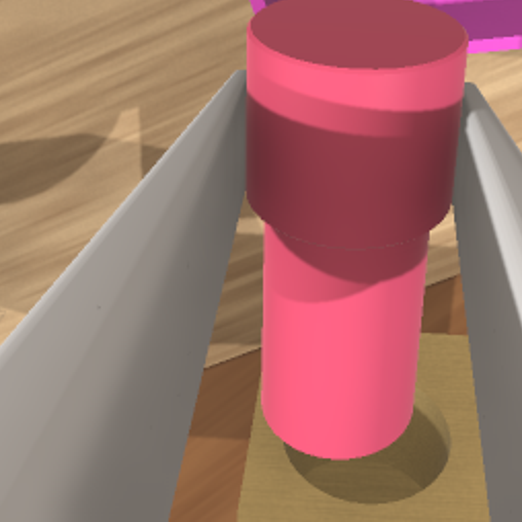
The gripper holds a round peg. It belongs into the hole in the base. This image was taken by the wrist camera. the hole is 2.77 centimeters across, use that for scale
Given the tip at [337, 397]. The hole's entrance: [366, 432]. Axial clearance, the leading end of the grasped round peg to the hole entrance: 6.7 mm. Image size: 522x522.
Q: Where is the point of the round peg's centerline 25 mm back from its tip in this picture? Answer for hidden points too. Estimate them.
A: [344, 268]
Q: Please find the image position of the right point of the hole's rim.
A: [450, 439]
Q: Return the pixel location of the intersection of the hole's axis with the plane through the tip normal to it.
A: [369, 400]
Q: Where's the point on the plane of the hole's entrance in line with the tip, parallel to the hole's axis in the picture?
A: [335, 429]
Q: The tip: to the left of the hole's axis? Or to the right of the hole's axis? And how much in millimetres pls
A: 5.2 mm left
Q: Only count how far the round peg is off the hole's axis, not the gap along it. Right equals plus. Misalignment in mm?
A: -5.2 mm
